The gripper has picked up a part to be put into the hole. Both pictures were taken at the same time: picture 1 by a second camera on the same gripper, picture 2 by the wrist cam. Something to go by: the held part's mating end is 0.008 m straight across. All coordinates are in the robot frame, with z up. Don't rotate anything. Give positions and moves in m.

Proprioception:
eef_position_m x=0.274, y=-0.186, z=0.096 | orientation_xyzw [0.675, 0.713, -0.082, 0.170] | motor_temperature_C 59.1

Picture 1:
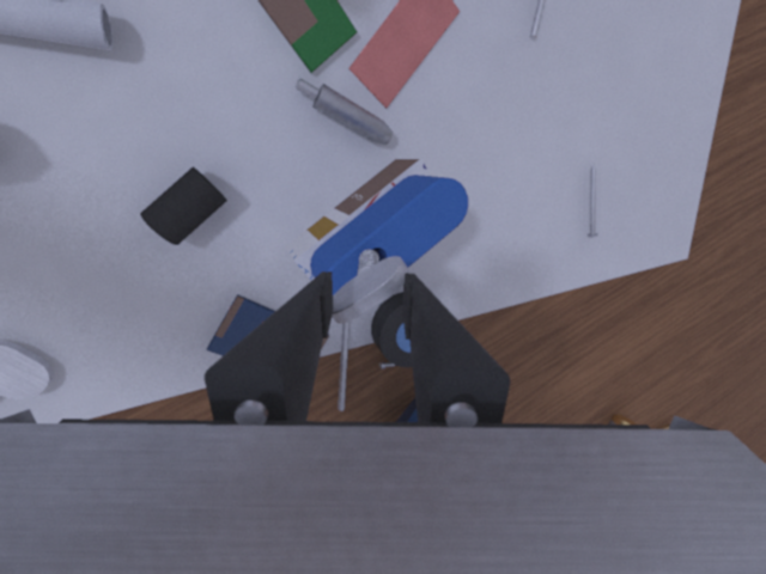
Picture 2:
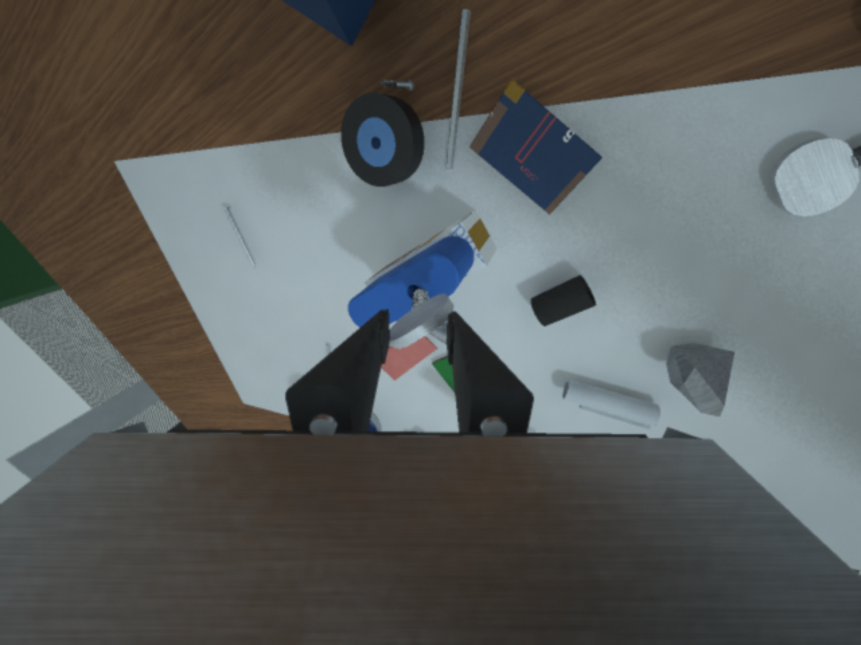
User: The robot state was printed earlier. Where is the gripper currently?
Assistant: x=0.274, y=-0.186, z=0.096
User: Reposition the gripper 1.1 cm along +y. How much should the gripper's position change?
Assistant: x=0.000, y=0.011, z=0.000
